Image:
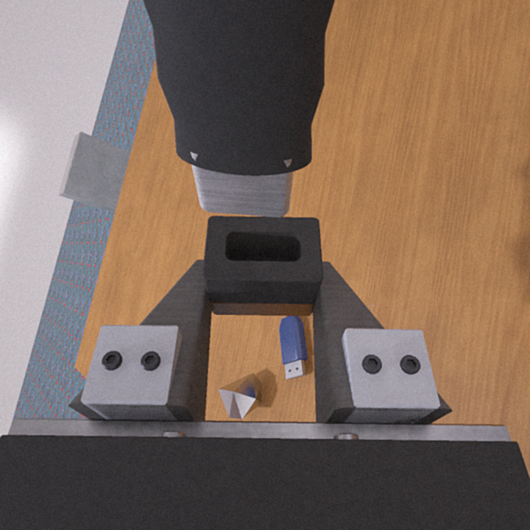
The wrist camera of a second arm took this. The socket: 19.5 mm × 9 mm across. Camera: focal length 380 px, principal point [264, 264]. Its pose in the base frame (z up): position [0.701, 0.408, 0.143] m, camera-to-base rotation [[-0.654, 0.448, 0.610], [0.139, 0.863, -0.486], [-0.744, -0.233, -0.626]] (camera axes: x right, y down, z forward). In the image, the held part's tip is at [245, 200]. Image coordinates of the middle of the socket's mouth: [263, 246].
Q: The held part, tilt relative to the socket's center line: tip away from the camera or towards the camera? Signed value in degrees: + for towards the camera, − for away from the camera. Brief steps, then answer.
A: If it were straight, the held part would be seen about 39° from end-on
It's seen about 40° from end-on
Its back end leans 40 - 39 = 1° away from the camera, so its tip points towards the camera
Answer: +1
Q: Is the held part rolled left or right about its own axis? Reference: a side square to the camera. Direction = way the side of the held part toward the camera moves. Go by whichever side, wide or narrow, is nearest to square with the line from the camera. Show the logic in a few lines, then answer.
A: Across its tip, its midline runs from [204, 197] to [287, 203]
Square to the camera, that would run from [204, 201] to [287, 198]
So it's rolled about 8° left
Answer: Left
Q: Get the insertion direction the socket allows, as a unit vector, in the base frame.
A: [0.76, 0.00, -0.65]
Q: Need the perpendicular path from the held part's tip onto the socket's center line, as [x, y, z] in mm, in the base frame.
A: [-2.5, 0.0, -3.0]
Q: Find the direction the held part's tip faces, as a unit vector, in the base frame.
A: [0.76, 0.01, -0.65]
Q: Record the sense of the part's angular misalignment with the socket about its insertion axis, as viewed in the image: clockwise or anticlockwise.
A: clockwise
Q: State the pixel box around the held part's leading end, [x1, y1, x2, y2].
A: [201, 183, 288, 218]
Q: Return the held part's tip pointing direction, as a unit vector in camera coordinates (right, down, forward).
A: [-0.02, 0.50, 0.87]
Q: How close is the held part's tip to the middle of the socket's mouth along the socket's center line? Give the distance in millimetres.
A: 19.0 mm
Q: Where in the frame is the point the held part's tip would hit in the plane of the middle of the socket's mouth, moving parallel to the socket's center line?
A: [248, 247]
